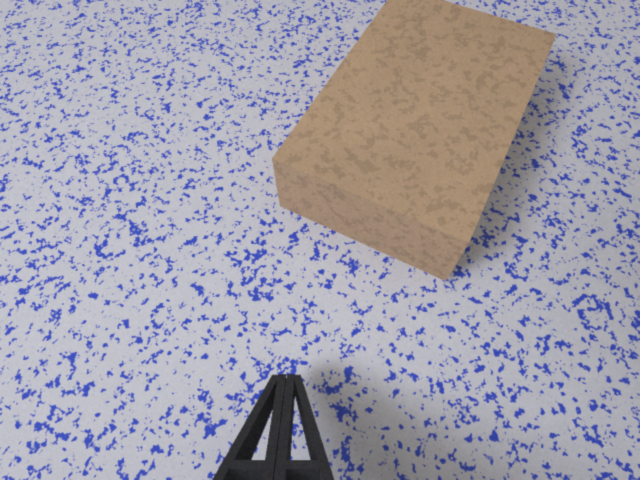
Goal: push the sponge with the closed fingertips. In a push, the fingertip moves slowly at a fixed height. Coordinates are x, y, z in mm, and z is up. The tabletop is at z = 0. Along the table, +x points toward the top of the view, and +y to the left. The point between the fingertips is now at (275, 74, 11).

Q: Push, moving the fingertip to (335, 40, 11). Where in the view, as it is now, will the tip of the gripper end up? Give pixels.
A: (398, 190)

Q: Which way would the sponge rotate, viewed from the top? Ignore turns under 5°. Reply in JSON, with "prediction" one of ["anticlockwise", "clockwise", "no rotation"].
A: {"prediction": "no rotation"}
